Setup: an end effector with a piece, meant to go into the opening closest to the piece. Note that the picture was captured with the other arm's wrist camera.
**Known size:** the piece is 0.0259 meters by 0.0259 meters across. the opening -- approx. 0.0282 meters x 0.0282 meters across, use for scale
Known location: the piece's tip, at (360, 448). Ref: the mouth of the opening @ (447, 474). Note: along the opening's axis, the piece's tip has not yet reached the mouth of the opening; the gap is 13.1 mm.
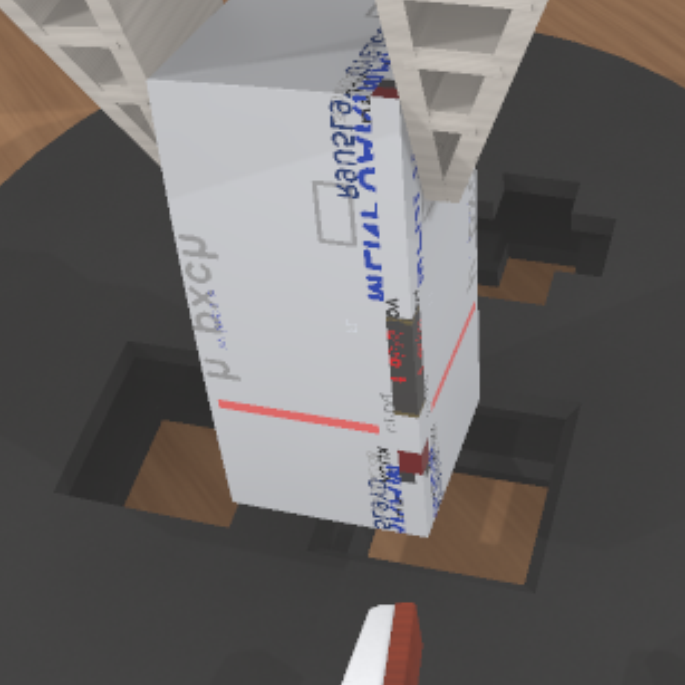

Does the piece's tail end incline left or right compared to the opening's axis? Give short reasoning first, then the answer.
Tip at (360, 448)
50 mm back along its center line: (323, 108)
If it were straight, that would be at (291, 160)
The difference has a component of 39.6 px right
At about 9.75 px/mm, that's 39.6 / 9.75 = 4.1 mm
Its tail end leans asin(4.1 / 50) = 5° that way, so its tip points left
=> Right

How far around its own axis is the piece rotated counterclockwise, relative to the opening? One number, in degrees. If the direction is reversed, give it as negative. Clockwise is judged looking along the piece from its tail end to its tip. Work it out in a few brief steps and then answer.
Across its tip, its midline runs from (269, 433) to (455, 464)
Matched to the opening, that would run from (269, 433) to (455, 464)
So it's rolled about 0°
=> 0

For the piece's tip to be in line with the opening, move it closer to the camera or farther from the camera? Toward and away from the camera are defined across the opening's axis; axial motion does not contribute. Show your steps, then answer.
Tip at (360, 448), opening at (447, 474)
Gap along the axis ≈ 13.1 mm
Pushed straight in, it lands at (373, 502)
Its miss has a component of 11.6 px closer to the camera
Scale that way ≈ 5.93 px/mm
Offset = 11.6 / 5.93 = 2.0 mm
=> Farther

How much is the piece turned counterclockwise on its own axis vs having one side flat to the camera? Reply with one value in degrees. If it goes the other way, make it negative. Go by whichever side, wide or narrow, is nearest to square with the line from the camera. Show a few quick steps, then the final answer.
Across its tip, its midline runs from (269, 433) to (455, 464)
Square to the camera, that would run from (262, 460) to (457, 436)
So it's rolled about 23° clockwise
=> -23

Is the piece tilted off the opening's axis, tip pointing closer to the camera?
Yes

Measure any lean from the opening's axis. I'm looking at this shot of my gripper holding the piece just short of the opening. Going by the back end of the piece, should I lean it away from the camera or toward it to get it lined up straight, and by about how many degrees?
Toward the camera, 10°

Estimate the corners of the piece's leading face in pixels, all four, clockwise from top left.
(302, 370), (480, 398), (427, 538), (232, 502)

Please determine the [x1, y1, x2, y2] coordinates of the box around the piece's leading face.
[232, 370, 480, 538]
